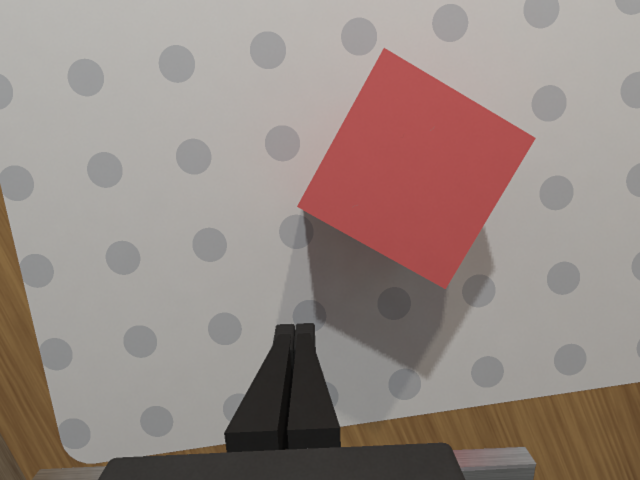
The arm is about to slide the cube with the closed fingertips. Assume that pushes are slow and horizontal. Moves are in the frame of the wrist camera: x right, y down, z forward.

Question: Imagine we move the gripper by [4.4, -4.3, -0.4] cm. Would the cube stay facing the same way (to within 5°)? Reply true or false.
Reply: false

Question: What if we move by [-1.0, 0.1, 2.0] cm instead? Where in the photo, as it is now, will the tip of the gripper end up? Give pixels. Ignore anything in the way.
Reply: [278, 332]

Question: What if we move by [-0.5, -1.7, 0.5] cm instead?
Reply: [284, 299]
